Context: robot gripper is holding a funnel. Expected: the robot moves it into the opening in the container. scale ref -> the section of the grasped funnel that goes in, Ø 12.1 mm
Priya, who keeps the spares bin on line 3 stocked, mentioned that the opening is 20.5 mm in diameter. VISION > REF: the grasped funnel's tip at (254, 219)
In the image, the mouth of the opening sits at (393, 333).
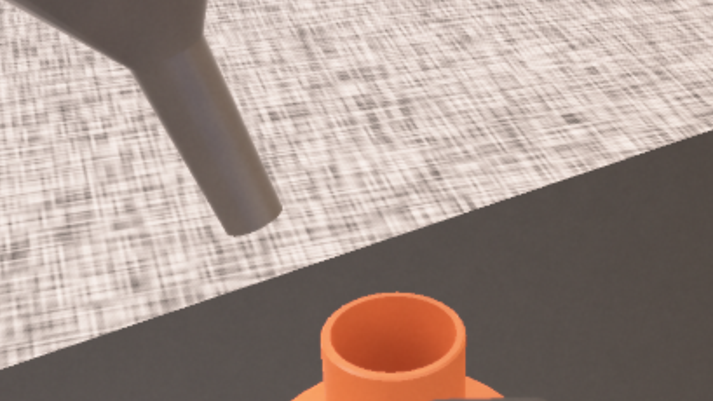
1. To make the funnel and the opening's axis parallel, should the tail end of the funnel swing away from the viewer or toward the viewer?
Toward
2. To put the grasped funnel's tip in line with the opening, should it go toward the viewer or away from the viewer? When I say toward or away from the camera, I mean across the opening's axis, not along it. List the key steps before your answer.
Tip at (254, 219), opening at (393, 333)
Gap along the axis ≈ 18.6 mm
Pushed straight in, it lands at (264, 315)
Its miss has a component of 27.0 px away from the viewer
Scale that way ≈ 3.66 px/mm
Offset = 27.0 / 3.66 = 7.4 mm
Answer: Toward
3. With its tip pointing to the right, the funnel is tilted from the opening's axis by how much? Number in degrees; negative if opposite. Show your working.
Tip at (254, 219)
30 mm back along its center line: (164, 47)
If it were straight, that would be at (236, 42)
The difference has a component of 75.0 px to the left
At about 7.03 px/mm, that's 75.0 / 7.03 = 10.7 mm
Its tail end leans asin(10.7 / 30) = 21° that way, so its tip points to the right
Answer: 21
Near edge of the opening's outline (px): (398, 372)
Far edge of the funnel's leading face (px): (256, 206)
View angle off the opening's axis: 53°
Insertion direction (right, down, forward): [-0.01, 0.82, 0.57]
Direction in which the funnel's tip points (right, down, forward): [0.36, 0.81, 0.45]
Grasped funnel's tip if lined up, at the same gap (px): (390, 236)
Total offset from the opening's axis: 22.0 mm
